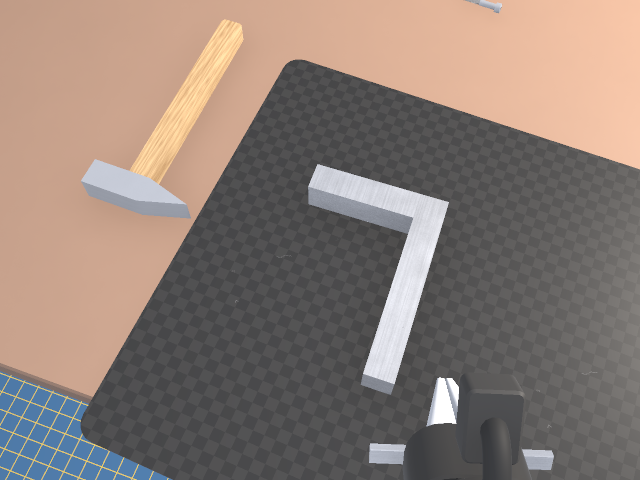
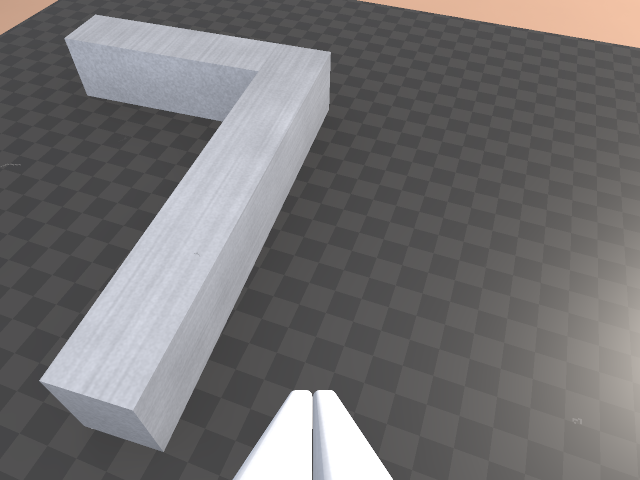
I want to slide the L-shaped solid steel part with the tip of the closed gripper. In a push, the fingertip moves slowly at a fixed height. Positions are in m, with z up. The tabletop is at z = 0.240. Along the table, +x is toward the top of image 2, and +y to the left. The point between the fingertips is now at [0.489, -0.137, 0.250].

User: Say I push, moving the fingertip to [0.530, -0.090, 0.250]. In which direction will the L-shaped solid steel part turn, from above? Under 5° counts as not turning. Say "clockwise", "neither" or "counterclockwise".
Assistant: clockwise

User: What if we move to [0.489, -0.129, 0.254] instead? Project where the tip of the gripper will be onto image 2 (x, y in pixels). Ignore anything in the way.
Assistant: [281, 400]
